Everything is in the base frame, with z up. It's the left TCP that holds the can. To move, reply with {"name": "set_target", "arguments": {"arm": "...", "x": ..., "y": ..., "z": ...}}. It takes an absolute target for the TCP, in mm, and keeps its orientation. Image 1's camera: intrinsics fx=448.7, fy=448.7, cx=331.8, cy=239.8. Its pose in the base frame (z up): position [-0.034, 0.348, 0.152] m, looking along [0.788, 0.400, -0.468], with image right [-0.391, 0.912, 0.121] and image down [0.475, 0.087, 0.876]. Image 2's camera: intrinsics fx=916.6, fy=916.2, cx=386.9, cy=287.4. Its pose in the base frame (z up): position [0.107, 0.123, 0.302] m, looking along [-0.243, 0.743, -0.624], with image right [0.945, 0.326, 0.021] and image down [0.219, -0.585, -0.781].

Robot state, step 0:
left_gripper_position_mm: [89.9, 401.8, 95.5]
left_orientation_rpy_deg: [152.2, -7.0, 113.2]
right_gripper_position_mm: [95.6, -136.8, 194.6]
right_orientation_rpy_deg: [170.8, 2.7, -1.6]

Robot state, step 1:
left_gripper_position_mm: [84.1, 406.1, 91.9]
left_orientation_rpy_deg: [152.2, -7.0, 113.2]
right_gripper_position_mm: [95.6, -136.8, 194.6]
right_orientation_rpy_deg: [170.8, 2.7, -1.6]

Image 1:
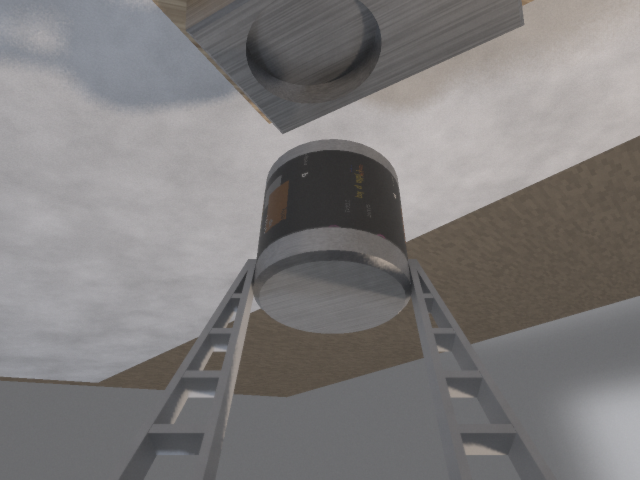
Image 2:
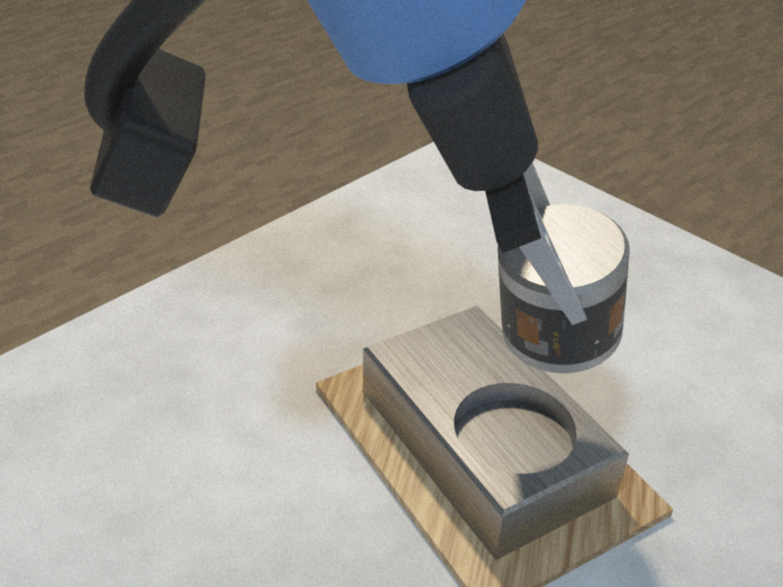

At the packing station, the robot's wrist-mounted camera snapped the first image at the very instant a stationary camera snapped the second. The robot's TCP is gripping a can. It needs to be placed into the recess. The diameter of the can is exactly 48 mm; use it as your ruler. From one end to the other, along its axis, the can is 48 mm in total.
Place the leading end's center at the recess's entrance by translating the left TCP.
{"name": "set_target", "arguments": {"arm": "left", "x": 72.0, "y": 400.5, "z": 36.3}}
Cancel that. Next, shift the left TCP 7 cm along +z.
{"name": "set_target", "arguments": {"arm": "left", "x": 84.1, "y": 406.1, "z": 161.9}}
